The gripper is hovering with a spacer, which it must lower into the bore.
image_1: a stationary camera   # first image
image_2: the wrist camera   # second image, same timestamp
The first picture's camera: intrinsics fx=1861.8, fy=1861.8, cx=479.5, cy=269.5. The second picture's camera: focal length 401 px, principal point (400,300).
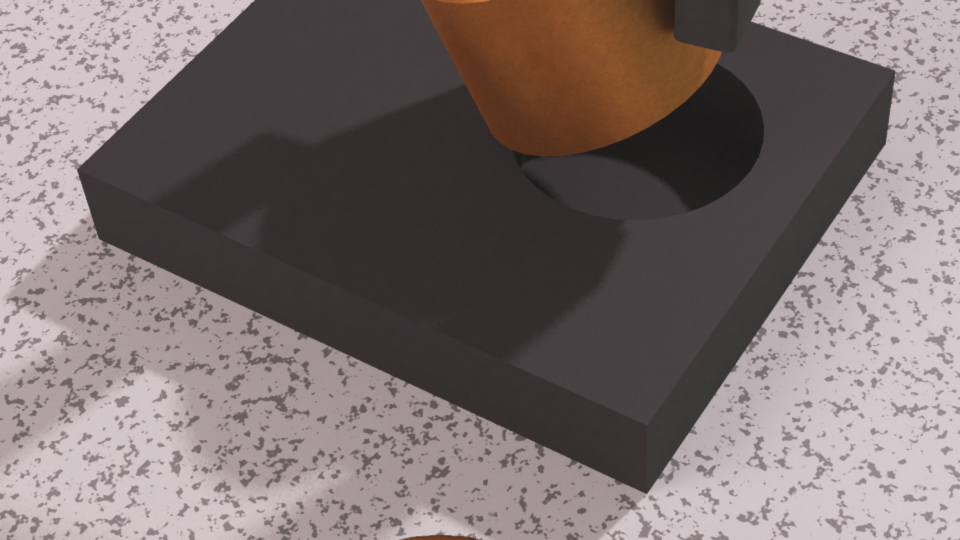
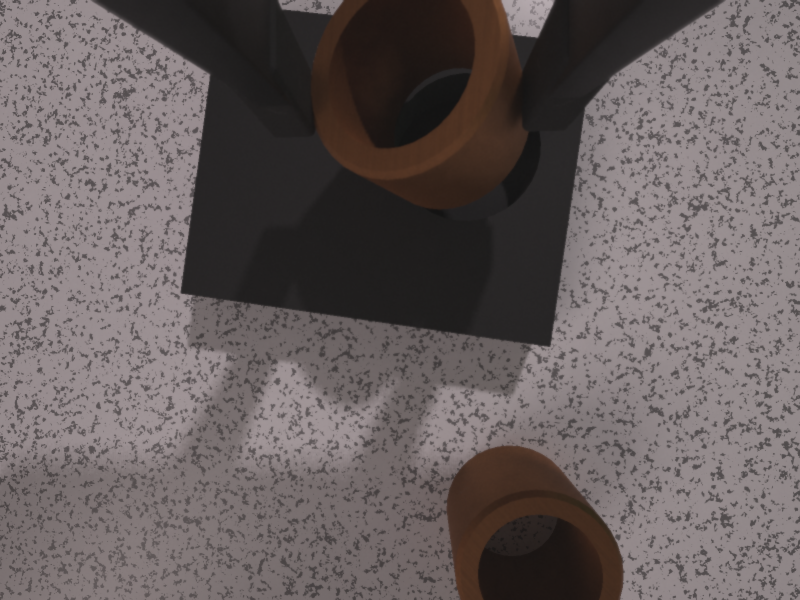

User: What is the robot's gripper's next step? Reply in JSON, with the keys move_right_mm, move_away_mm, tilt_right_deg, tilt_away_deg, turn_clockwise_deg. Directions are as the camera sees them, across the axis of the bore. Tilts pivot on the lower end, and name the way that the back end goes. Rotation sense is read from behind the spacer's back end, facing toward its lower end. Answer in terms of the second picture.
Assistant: {"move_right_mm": 5.5, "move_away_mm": 0.3, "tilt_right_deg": 21, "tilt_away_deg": 6, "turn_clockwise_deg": 0}
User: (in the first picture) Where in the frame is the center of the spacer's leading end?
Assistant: (603,70)
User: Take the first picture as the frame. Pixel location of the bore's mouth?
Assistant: (636,128)
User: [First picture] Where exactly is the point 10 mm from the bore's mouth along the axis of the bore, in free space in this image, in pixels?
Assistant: (635,78)
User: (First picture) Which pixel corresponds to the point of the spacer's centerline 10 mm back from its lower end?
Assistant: (577,17)
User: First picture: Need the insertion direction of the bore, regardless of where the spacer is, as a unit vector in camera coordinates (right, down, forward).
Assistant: [0.07, 0.67, 0.74]
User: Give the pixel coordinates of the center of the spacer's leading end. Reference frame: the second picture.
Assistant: (447,128)
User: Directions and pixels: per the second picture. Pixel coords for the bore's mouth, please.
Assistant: (466,146)
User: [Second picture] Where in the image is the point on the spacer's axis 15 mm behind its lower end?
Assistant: (424,101)
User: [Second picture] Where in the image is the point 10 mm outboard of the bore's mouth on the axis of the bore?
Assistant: (471,130)
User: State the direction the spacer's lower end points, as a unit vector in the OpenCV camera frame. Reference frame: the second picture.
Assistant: [0.42, -0.02, 0.91]
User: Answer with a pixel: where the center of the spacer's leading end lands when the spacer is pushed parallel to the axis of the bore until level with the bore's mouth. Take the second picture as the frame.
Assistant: (444,143)
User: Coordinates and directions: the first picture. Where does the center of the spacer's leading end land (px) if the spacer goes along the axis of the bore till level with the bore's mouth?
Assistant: (604,115)
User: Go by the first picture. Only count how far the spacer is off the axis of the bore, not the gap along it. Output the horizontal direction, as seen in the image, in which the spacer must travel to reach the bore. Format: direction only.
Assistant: right
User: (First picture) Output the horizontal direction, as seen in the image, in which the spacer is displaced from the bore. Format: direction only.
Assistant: left
